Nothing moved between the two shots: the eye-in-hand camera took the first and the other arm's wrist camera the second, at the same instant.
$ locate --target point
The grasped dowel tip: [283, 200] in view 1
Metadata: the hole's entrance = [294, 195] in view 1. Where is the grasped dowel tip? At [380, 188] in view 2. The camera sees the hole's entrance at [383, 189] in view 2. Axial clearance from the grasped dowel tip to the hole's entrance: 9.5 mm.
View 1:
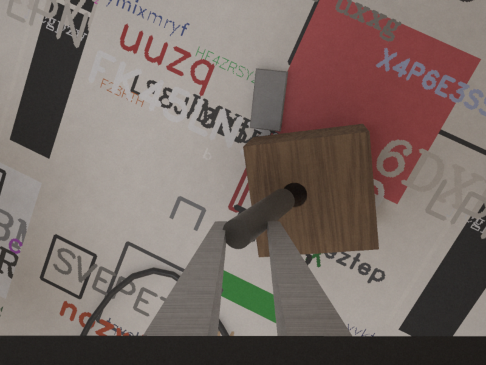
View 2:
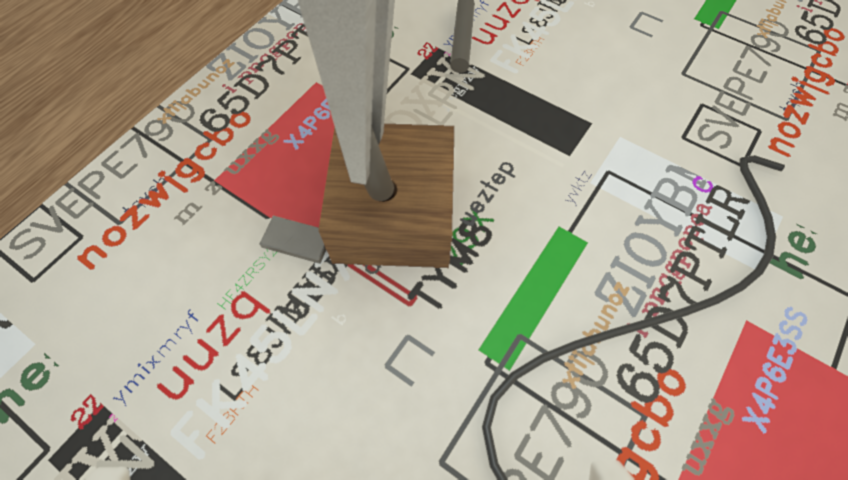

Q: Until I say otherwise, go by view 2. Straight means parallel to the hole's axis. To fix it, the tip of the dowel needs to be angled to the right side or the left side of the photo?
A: It needs to be angled to the left side.
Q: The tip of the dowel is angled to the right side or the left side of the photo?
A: It is angled to the right side.
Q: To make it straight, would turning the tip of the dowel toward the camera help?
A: Yes
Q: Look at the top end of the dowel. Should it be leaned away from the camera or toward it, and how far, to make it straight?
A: Away from the camera, 12 degrees
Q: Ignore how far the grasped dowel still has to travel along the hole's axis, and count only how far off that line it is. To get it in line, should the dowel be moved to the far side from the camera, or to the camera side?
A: To the far side from the camera, 5.2 mm.
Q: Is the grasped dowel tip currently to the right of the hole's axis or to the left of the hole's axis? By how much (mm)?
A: 1.4 mm left
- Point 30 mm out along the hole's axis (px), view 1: [290, 211]
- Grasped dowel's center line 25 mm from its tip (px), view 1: [266, 212]
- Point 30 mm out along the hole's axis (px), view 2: [378, 152]
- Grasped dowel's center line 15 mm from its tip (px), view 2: [375, 176]
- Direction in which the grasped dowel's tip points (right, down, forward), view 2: [0.07, 0.21, 0.97]
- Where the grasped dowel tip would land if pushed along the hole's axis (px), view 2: [382, 199]
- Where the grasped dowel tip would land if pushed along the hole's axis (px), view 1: [284, 195]
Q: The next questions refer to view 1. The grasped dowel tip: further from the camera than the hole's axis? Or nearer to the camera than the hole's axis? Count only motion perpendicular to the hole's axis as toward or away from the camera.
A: Further
